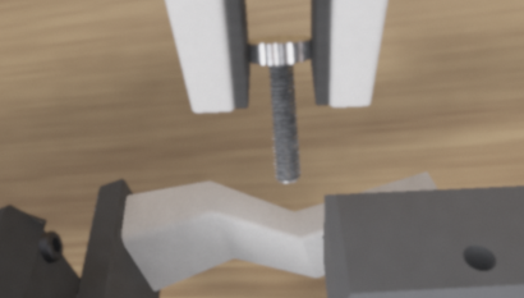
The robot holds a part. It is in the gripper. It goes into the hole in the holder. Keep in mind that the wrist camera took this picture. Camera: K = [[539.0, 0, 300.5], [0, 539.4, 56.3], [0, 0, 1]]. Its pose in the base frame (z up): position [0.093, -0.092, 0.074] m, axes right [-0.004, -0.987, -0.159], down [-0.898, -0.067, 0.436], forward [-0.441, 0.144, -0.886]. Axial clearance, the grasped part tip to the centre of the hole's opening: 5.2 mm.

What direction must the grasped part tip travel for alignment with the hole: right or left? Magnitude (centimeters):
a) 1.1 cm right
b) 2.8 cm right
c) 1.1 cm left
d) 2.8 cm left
b
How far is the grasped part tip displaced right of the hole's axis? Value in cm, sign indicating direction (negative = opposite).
-2.8
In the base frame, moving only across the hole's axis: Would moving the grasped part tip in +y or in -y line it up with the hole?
-y
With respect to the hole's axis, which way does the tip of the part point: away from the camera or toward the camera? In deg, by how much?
toward, 19°
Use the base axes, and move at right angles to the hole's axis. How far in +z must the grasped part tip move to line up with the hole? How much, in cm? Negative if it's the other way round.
+0.6
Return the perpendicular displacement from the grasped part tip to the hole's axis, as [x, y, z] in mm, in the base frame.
[-0.4, -27.8, 6.2]
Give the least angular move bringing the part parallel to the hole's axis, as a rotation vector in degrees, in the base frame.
[0, -19, -6]
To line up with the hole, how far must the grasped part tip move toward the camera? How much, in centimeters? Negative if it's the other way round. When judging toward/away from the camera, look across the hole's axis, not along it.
+0.6
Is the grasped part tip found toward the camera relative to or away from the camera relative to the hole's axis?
away
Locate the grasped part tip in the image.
[288, 178]
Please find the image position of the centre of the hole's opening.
[479, 257]
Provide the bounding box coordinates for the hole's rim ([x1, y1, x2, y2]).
[463, 245, 496, 271]
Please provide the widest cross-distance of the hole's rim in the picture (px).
35 px
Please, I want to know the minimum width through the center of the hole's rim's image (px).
24 px
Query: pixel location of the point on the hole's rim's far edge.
[477, 245]
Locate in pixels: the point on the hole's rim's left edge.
[462, 255]
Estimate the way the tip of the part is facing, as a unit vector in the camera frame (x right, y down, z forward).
[0.06, 0.98, 0.17]
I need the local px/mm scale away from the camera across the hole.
5.9
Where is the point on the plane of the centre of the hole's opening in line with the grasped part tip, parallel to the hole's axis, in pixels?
[289, 203]
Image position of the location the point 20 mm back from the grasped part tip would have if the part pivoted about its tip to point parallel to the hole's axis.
[284, 63]
